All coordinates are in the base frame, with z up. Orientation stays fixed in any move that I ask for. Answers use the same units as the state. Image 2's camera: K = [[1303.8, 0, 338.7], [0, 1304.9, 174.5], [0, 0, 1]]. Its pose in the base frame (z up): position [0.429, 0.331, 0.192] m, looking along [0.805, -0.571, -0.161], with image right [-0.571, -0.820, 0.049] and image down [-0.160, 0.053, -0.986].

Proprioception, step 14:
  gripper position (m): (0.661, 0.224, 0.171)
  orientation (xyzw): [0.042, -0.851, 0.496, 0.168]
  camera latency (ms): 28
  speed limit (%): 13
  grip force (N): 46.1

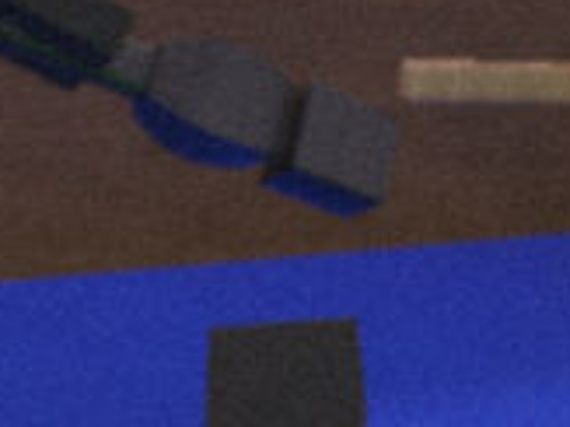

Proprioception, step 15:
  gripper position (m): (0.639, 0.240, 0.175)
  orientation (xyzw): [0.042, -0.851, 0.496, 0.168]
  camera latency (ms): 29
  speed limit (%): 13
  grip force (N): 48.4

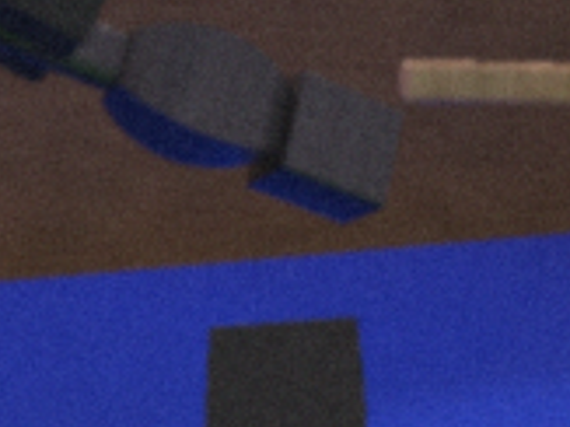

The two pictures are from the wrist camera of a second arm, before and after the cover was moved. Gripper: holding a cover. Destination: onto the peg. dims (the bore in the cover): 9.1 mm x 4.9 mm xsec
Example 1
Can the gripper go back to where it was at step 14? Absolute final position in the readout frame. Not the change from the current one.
(0.661, 0.224, 0.171)
